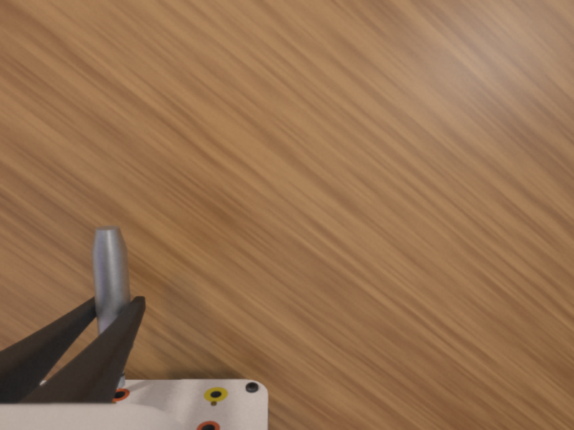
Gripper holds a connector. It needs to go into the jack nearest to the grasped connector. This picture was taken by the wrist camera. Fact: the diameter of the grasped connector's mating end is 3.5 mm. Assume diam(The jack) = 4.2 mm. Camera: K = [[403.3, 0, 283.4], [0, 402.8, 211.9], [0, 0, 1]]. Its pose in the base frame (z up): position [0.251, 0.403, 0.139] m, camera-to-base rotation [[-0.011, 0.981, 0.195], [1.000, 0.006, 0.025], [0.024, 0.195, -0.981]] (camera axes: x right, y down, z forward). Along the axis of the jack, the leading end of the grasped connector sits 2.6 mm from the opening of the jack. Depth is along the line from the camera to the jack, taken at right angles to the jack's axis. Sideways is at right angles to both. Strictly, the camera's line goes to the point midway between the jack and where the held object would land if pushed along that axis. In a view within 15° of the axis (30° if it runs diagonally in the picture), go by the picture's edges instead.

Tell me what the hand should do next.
Shift the connector 0.7 mm closer to the camera. Then push it straight in.
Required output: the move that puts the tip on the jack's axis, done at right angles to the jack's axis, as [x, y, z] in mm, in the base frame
[0.0, -0.2, 0.8]
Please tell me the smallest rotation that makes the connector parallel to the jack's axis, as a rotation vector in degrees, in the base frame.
[0, 0, 0]
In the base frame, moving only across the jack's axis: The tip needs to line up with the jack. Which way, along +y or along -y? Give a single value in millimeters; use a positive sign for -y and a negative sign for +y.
+0.2
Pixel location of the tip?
(119, 386)
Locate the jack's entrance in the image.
(118, 394)
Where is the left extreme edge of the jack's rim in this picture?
(112, 396)
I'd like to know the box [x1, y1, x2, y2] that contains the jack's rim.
[112, 391, 125, 399]
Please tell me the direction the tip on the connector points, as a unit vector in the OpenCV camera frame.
[-0.01, 0.98, 0.19]
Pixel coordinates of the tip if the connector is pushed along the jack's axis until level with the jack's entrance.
(120, 393)
